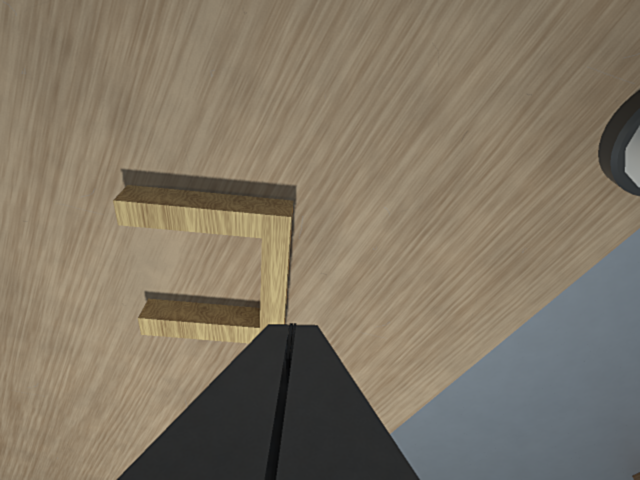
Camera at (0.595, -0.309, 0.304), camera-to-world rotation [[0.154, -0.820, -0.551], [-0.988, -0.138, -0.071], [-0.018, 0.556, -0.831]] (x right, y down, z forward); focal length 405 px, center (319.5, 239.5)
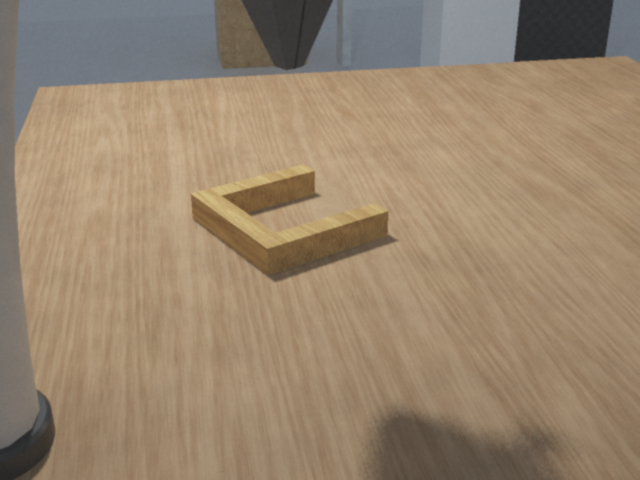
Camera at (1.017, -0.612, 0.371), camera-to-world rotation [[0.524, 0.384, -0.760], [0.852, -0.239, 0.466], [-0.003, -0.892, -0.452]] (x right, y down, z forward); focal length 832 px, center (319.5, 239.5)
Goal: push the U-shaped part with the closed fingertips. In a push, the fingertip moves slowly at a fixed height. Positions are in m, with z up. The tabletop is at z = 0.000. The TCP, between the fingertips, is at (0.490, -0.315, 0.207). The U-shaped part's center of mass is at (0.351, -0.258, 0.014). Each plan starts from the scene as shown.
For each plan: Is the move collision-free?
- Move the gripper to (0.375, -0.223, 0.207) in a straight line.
Yes.
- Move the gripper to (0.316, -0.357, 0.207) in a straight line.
Yes.
